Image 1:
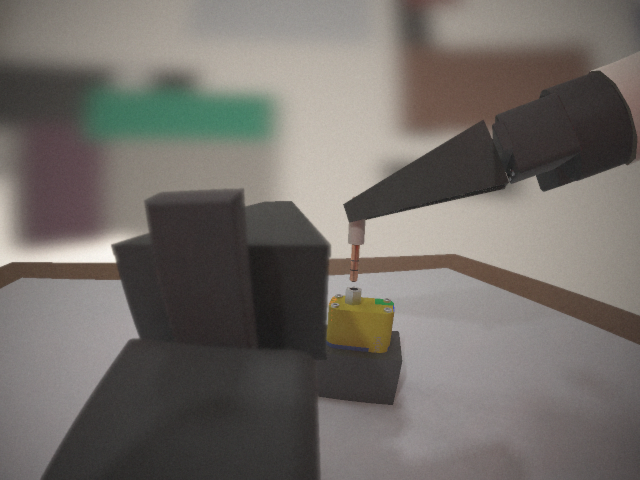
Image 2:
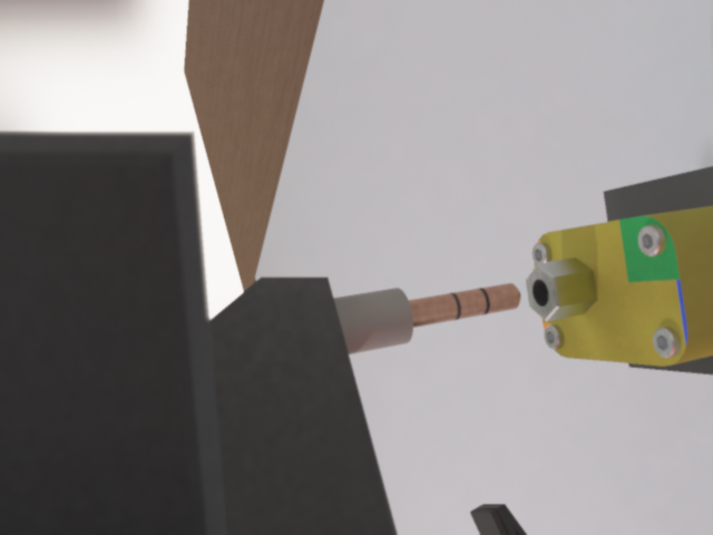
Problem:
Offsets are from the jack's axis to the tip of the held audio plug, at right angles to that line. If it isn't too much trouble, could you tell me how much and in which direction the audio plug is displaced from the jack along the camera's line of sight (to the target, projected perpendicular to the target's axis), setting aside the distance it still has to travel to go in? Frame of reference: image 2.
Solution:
0.8 mm away from the camera
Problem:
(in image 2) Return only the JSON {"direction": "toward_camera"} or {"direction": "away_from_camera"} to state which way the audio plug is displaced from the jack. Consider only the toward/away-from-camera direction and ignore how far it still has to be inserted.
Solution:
{"direction": "away_from_camera"}
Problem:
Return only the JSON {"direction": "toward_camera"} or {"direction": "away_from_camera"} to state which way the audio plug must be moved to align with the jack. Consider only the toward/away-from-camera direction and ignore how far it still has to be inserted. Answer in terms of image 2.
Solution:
{"direction": "toward_camera"}
